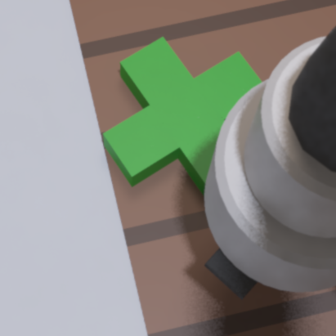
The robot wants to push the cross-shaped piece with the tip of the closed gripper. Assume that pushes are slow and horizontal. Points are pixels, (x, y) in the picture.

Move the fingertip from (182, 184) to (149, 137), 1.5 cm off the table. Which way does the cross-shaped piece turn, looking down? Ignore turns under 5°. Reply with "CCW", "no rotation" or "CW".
CW

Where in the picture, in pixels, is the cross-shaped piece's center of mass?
(185, 118)
